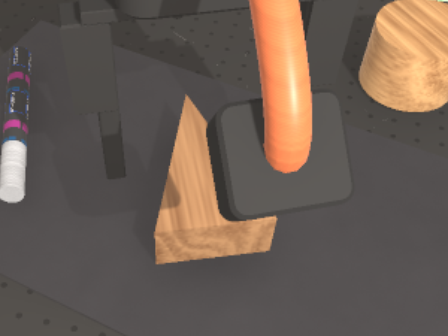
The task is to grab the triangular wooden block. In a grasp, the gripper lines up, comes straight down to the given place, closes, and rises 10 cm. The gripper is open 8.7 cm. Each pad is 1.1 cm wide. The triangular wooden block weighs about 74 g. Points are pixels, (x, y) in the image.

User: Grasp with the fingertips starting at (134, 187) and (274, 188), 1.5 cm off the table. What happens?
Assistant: It's held firmly, and lifts cleanly.
